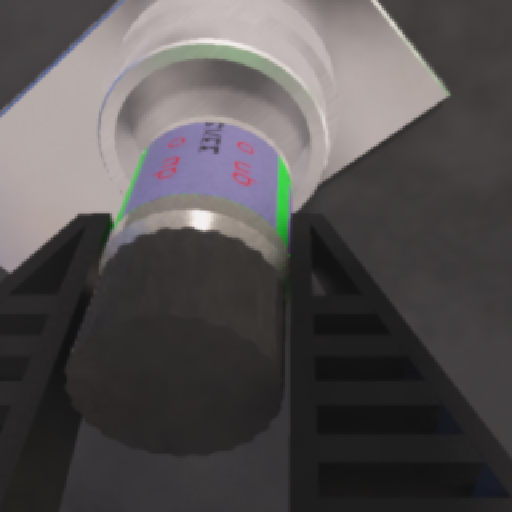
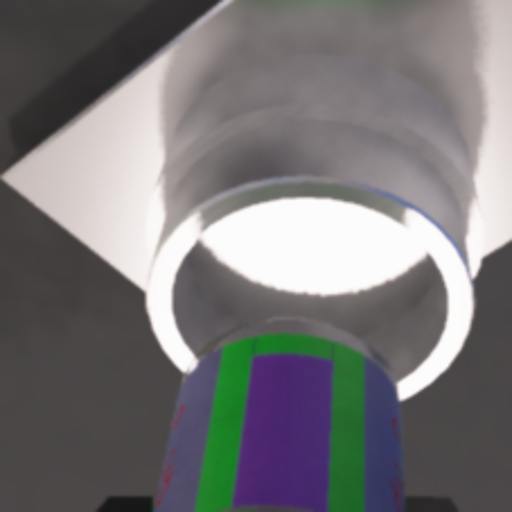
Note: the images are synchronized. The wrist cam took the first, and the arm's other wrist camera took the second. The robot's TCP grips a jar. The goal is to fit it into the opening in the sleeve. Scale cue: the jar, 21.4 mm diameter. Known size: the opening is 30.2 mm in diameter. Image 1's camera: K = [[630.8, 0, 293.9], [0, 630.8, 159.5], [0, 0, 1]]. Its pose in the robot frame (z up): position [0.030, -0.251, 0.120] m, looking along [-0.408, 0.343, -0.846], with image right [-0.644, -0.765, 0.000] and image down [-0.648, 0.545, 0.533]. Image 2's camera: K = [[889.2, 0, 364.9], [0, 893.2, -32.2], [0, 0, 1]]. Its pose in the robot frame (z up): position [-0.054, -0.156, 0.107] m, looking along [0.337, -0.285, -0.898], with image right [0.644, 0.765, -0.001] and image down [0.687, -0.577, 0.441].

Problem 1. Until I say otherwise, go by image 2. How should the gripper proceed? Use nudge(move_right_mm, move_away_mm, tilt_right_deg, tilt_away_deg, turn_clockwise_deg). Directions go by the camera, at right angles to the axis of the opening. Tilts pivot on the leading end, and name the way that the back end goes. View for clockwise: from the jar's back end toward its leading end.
nudge(1.3, -0.8, 0, 0, 0)
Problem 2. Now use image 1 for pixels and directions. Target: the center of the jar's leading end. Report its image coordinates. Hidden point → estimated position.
(216, 175)
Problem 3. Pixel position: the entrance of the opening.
(213, 149)
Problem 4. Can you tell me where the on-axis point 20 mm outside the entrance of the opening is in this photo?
(196, 230)
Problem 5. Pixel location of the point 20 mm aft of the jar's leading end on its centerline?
(198, 272)
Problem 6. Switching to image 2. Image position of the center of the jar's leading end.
(292, 381)
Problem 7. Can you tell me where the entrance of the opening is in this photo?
(310, 309)
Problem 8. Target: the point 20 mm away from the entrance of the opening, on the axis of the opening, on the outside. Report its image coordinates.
(297, 488)
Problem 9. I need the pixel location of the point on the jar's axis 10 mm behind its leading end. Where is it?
(284, 477)
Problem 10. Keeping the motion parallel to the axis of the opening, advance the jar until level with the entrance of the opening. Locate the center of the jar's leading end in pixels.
(298, 314)
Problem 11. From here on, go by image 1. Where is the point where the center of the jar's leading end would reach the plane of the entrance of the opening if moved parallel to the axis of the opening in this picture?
(222, 145)
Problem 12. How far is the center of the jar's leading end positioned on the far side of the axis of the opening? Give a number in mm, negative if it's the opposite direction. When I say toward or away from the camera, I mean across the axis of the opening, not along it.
-1.0
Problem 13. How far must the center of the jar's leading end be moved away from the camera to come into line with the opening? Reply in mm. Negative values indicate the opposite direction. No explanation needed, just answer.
1.0
